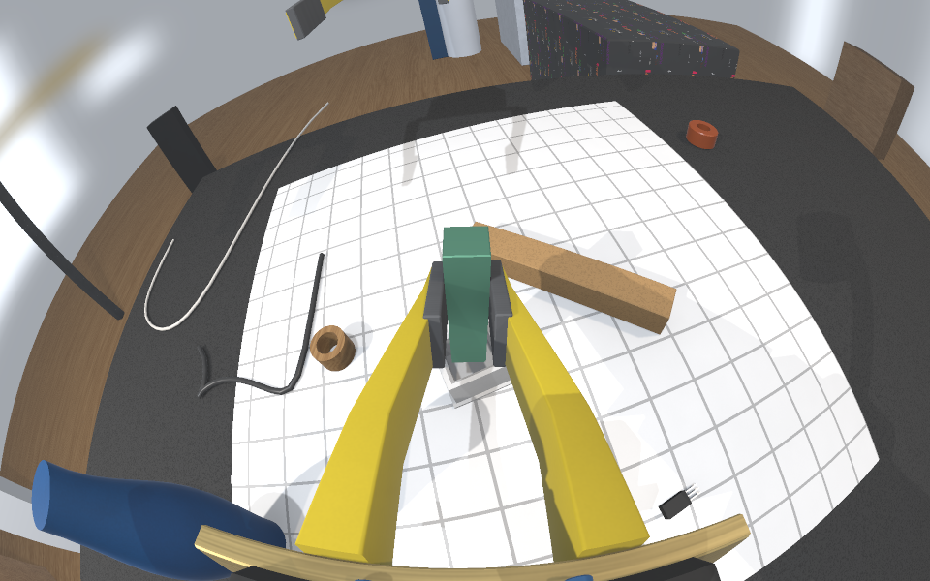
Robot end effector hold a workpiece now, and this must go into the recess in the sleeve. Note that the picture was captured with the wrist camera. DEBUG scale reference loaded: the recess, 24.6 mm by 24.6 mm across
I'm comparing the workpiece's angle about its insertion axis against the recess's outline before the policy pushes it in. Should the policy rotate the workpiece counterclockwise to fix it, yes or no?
Yes.

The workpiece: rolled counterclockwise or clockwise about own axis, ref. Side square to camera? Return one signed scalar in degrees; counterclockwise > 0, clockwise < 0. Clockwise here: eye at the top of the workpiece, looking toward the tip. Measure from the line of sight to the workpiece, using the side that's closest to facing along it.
0

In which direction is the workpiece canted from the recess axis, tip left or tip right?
left

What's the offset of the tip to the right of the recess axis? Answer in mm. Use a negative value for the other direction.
1

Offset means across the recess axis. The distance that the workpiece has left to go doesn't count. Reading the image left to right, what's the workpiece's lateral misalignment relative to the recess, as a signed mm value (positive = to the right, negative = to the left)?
+1 mm

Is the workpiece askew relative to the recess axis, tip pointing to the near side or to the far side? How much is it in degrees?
3° to the near side

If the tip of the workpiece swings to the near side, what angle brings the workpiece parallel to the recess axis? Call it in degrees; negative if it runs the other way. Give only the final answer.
-3
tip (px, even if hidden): x=468, y=348
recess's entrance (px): x=467, y=350
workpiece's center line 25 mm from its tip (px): x=468, y=319
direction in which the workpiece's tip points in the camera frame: [0.02, 0.67, 0.75]
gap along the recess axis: 2 mm
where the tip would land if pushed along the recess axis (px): x=469, y=350
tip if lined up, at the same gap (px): x=466, y=348
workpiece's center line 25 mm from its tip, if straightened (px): x=459, y=324
